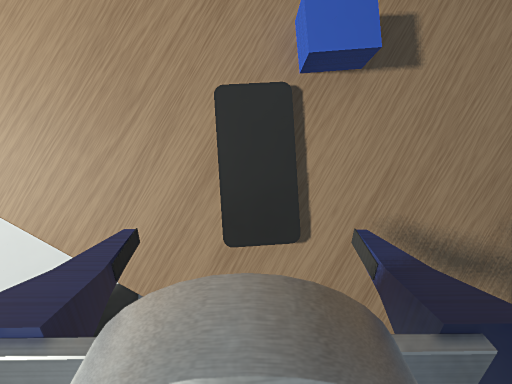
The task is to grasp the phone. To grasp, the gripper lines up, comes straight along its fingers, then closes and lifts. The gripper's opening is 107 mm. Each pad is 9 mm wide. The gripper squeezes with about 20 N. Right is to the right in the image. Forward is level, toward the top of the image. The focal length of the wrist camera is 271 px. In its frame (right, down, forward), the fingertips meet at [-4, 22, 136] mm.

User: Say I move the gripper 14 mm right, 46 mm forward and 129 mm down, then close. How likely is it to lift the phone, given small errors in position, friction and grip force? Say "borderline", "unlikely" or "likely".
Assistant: likely
